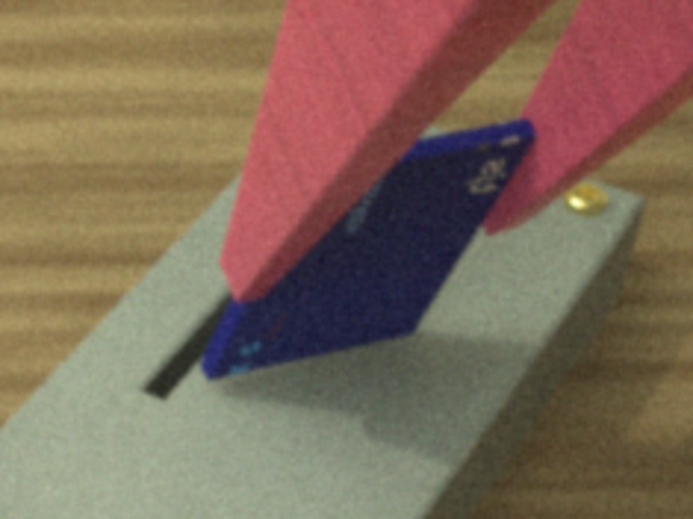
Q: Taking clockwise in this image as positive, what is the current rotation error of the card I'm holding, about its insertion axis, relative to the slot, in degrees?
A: +35.6°

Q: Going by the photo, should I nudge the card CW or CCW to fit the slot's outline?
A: Nudge it 35.6° CCW.

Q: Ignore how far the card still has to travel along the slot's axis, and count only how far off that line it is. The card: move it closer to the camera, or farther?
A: Farther

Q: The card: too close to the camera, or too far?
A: Too close

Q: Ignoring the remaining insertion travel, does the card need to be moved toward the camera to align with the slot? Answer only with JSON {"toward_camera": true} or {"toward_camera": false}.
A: {"toward_camera": false}

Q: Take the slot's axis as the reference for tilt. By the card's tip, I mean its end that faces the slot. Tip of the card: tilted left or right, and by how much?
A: Left by 12.5°

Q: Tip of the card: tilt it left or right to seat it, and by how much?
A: Right by 12.5°

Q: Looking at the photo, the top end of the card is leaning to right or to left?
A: right

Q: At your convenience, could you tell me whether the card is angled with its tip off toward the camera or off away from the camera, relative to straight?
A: Away

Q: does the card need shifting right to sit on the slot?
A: no

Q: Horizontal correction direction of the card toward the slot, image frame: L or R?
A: L

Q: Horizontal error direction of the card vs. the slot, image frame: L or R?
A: R
